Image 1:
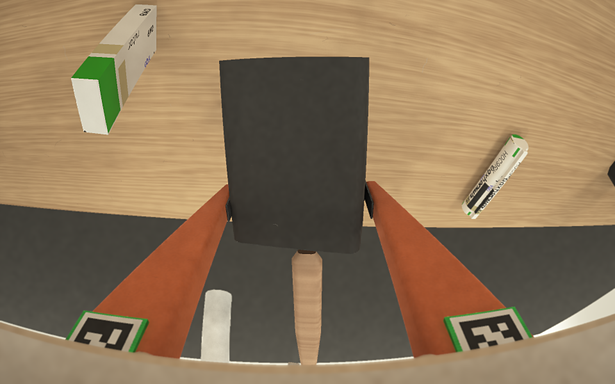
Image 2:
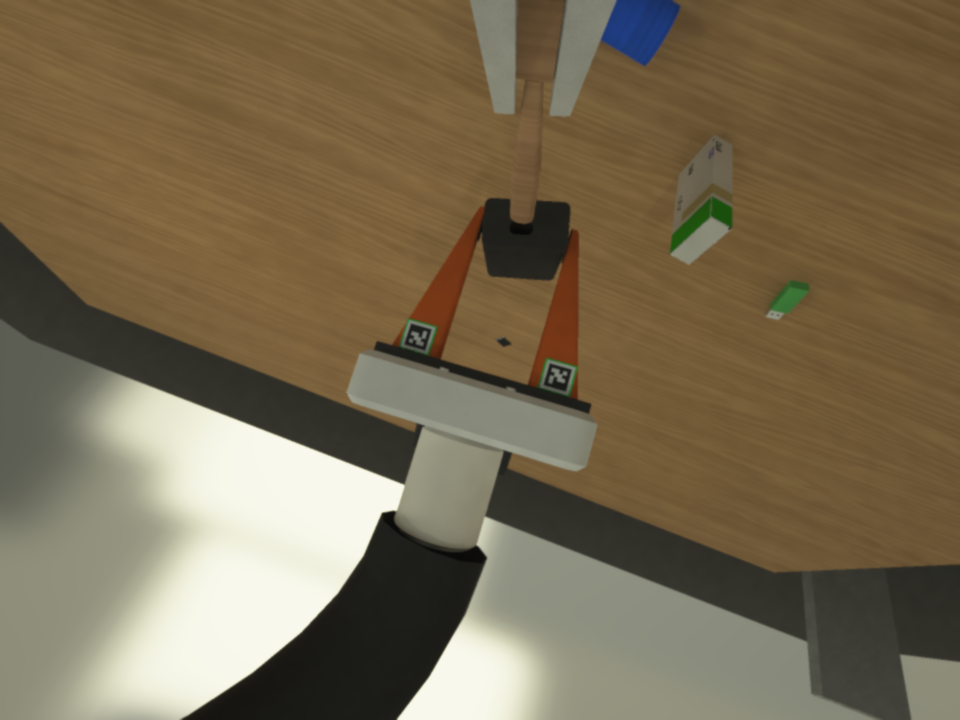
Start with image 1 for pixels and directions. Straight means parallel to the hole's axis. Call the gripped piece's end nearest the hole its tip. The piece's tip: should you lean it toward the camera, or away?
away
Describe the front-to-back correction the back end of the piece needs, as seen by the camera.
Leaning toward the camera
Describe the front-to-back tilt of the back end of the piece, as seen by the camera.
Leaning away from the camera
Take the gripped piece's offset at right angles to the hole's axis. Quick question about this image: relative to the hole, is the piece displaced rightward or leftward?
It's displaced rightward.
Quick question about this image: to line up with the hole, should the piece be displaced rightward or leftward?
It should be displaced leftward.
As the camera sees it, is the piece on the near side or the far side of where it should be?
the far side
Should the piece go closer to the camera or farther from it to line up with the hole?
Closer
